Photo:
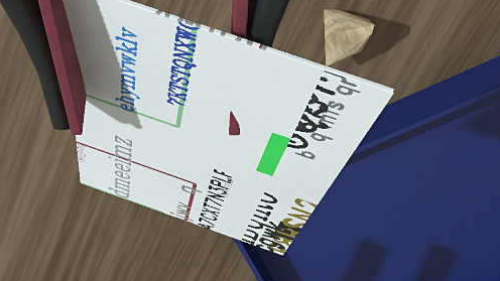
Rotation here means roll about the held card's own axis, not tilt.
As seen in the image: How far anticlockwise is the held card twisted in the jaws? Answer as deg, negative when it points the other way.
-18

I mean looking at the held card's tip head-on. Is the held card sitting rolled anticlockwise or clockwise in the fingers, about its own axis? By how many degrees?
18° anticlockwise

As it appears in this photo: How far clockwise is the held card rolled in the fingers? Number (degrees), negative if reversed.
18
